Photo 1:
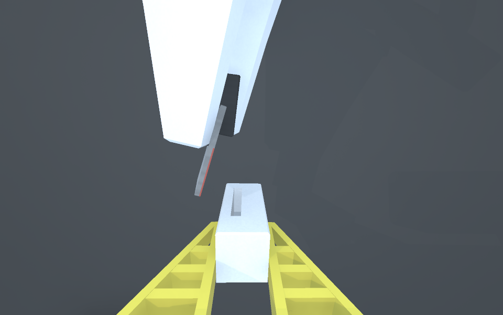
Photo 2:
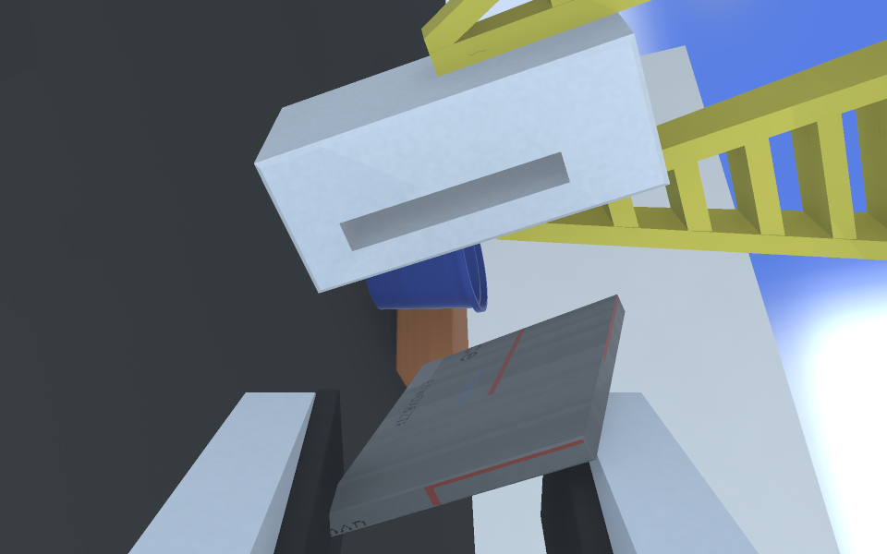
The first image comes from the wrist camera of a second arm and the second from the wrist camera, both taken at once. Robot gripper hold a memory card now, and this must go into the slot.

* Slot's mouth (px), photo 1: [237, 199]
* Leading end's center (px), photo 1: [198, 187]
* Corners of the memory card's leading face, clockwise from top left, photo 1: [197, 179], [201, 180], [200, 196], [194, 195]
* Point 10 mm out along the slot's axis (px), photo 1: [237, 177]
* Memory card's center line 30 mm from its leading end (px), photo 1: [220, 113]
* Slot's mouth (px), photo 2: [453, 203]
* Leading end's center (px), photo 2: [520, 338]
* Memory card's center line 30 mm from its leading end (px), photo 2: [451, 478]
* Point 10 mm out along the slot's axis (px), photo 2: [454, 245]
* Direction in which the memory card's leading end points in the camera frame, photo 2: [0.26, -0.30, 0.92]
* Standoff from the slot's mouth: 6.7 mm
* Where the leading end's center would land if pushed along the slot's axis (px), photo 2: [515, 306]
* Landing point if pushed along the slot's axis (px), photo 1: [199, 202]
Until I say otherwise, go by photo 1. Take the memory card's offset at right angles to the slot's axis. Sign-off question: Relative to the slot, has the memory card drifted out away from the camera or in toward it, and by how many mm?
In toward the camera, 0.6 mm
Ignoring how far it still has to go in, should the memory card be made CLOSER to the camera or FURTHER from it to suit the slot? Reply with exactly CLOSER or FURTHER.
FURTHER
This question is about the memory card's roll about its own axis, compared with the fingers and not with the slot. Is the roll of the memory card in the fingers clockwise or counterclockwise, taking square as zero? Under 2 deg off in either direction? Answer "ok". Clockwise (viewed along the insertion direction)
Counterclockwise
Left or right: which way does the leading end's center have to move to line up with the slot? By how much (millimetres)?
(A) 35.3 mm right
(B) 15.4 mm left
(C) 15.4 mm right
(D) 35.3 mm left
C
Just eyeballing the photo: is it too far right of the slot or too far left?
It's too far left.
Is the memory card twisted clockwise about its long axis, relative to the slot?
No
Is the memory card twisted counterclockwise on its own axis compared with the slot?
Yes
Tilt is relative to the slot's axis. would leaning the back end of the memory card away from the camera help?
no
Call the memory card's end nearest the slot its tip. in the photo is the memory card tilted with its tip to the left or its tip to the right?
left
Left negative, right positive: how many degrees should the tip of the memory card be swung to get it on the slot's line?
17°
